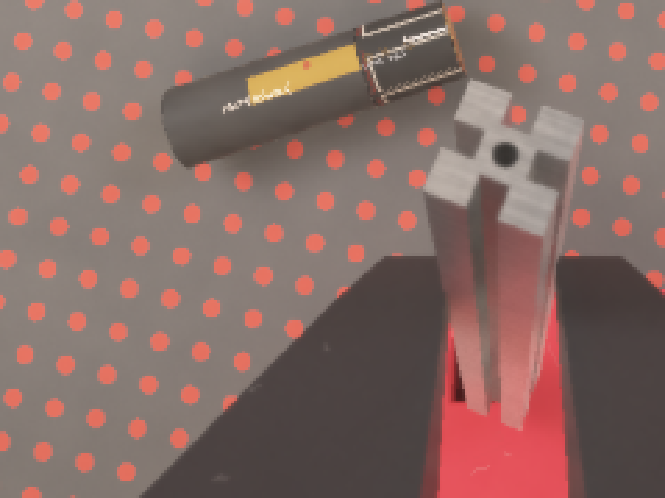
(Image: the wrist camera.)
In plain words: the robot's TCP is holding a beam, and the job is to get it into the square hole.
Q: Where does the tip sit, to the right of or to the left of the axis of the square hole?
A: right

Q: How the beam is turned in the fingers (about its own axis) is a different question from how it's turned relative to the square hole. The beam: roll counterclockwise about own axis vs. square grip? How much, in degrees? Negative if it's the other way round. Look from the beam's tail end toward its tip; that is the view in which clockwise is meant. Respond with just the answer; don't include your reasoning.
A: -21

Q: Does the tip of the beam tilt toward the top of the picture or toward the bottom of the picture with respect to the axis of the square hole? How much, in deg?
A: 0 degrees

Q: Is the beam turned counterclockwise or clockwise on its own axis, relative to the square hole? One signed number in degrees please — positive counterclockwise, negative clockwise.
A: -21

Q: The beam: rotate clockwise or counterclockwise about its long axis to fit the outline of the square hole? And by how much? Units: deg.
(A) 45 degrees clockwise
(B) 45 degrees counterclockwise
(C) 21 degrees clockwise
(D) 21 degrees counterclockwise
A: D

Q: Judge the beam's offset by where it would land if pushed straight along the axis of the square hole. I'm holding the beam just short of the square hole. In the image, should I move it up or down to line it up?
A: up

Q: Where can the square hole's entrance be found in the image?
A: (480, 370)

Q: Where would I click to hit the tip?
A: (504, 390)

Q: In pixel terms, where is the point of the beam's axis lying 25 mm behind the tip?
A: (504, 366)

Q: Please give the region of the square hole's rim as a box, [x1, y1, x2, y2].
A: [452, 340, 508, 401]

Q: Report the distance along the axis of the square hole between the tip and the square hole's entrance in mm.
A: Unclear when looking along the axis: roughly 0 to 19 mm. A side view would settle it.

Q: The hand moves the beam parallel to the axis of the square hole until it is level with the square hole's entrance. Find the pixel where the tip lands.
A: (504, 395)

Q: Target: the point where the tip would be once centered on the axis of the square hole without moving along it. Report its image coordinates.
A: (480, 364)
